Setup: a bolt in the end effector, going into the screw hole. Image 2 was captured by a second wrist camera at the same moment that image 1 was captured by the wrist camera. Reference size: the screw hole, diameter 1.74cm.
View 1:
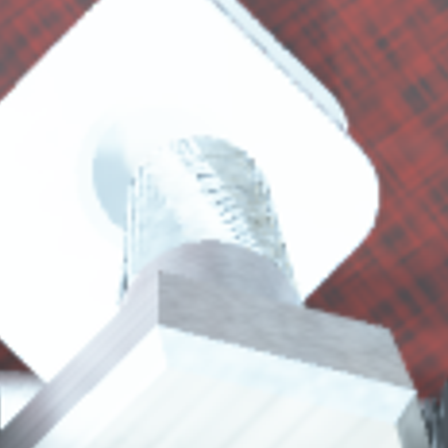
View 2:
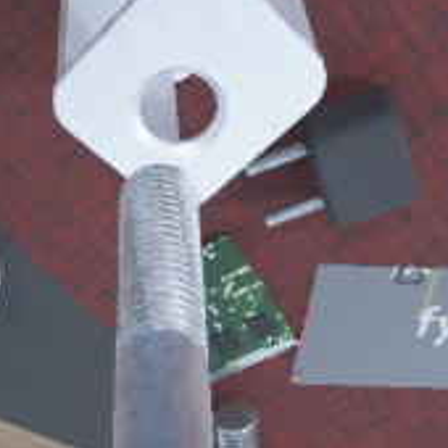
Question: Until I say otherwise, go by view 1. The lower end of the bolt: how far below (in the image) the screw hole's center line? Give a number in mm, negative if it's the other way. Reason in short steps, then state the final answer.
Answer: Tip at [200, 204], screw hole at [159, 175]
Gap along the axis ≈ 29.2 mm
Pushed straight in, it lands at [204, 164]
Its miss has a component of 11.5 px up in the image
Scale that way ≈ 7.92 px/mm
Offset = 11.5 / 7.92 = 1.5 mm
So: -1.5
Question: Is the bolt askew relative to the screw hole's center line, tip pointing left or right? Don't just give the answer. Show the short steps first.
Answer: Tip at [200, 204]
50 mm back along its center line: [209, 329]
If it were straight, that would be at [191, 307]
The difference has a component of 18.7 px right
At about 12.27 px/mm, that's 18.7 / 12.27 = 1.5 mm
Its rear end leans asin(1.5 / 50) = 2° that way, so its tip points left
So: left
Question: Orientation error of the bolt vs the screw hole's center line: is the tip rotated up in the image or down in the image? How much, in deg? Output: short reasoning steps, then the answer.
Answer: Tip at [200, 204]
50 mm back along its center line: [209, 329]
If it were straight, that would be at [191, 307]
The difference has a component of 21.4 px down in the image
At about 12.04 px/mm, that's 21.4 / 12.04 = 1.8 mm
Its rear end leans asin(1.8 / 50) = 2° that way, so its tip points up in the image
So: up, 2°
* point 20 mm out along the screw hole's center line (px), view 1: [152, 202]
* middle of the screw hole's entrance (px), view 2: [179, 113]
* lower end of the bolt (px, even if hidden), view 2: [159, 196]
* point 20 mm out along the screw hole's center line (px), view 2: [184, 163]
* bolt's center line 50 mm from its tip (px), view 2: [161, 358]
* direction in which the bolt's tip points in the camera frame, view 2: [-0.01, -0.73, 0.69]
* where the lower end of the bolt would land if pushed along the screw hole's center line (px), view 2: [153, 120]
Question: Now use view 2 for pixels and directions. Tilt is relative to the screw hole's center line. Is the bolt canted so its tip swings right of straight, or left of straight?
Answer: Right
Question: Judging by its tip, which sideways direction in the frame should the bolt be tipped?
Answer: Left
